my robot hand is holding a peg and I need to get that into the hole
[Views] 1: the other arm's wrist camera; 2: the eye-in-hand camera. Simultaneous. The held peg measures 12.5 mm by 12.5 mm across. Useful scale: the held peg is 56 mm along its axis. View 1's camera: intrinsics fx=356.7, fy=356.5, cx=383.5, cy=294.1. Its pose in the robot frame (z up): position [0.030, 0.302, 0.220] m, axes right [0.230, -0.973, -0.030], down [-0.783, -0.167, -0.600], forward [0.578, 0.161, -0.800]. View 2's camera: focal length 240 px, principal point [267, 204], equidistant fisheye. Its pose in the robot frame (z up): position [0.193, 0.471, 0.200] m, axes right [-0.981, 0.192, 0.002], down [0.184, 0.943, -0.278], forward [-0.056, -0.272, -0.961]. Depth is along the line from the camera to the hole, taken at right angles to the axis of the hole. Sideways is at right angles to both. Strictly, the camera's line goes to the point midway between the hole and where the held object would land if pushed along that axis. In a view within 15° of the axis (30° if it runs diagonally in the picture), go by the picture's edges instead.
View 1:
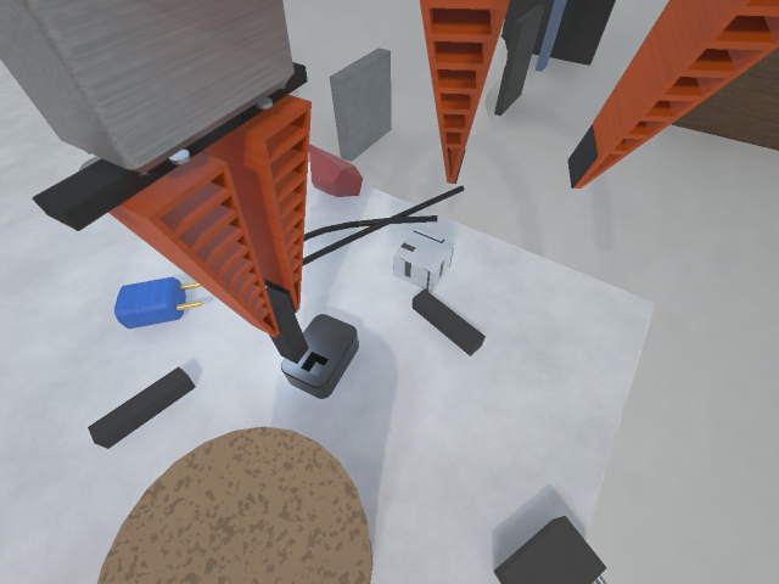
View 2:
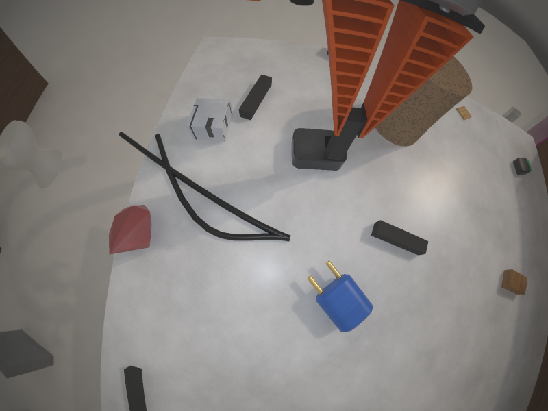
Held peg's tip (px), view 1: [295, 352]
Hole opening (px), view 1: [314, 363]
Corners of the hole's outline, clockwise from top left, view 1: [311, 351], [328, 359], [317, 376], [300, 368]
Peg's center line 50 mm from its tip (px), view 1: [272, 306]
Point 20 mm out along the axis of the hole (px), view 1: [308, 348]
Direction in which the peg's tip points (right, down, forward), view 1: [0.03, 0.60, 0.80]
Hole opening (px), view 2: [331, 142]
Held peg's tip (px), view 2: [334, 153]
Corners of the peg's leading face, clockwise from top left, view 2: [326, 146], [340, 147], [341, 160], [327, 158]
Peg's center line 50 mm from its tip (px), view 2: [351, 119]
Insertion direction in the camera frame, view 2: [0.00, 0.28, 0.96]
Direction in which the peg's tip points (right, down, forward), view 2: [0.00, 0.28, 0.96]
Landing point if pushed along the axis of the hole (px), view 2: [333, 155]
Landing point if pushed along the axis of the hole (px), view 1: [296, 355]

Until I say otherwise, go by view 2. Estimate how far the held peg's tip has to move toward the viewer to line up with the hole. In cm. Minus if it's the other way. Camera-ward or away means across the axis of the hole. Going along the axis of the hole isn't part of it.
-1.20

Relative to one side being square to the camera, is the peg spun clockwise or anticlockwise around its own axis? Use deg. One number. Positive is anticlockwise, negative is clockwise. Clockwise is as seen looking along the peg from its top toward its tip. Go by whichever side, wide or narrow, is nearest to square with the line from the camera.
27

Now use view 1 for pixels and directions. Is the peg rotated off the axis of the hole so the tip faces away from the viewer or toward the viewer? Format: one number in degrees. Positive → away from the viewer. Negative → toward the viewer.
0
